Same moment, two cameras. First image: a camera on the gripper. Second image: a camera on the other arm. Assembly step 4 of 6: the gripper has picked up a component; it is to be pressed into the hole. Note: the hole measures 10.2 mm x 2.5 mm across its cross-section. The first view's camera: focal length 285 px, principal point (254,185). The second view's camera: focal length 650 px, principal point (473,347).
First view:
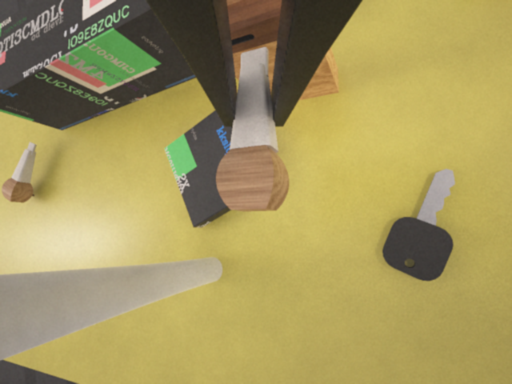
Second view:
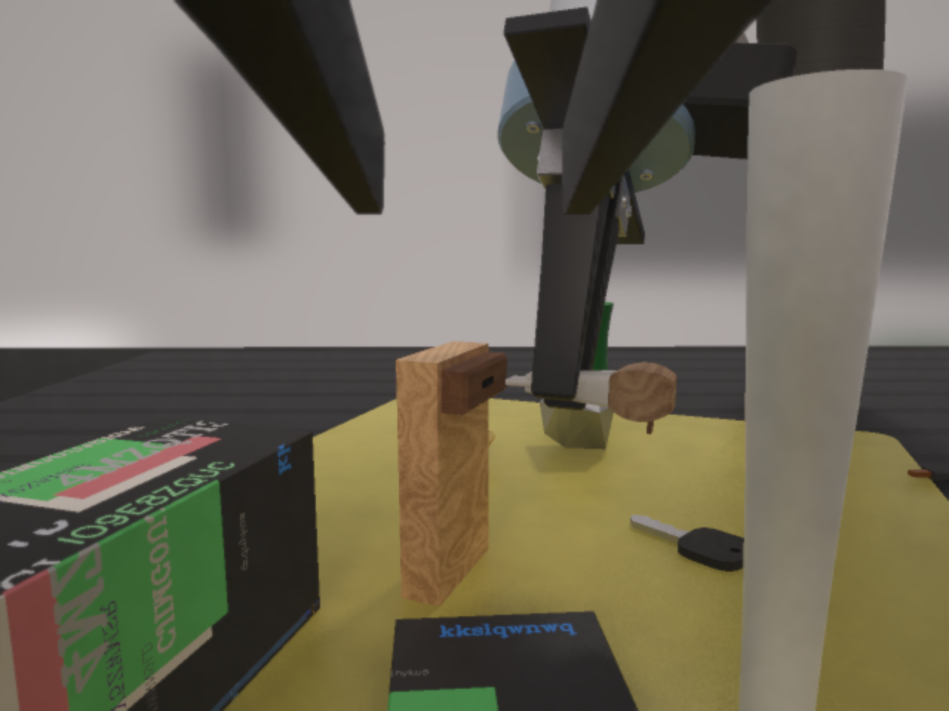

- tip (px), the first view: (254,51)
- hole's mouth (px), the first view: (240,40)
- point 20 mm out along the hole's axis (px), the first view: (239,94)
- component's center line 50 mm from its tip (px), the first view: (254,201)
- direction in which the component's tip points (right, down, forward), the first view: [0.00, -0.99, 0.15]
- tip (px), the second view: (510,380)
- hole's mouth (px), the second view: (487,382)
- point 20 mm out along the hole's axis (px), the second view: (546,386)
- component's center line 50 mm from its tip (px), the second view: (664,392)
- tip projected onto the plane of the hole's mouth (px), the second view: (493,378)
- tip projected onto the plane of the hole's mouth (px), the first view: (254,35)
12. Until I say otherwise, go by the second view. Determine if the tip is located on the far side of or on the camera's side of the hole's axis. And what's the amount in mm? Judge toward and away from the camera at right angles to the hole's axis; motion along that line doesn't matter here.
far side, 5.3 mm
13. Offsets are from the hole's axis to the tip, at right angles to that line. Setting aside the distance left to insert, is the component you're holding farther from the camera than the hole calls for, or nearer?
Farther
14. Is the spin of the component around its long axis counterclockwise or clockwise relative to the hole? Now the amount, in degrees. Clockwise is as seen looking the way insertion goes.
clockwise, 2.3°
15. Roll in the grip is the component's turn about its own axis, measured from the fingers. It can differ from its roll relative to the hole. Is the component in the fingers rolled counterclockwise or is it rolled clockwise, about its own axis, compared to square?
counterclockwise
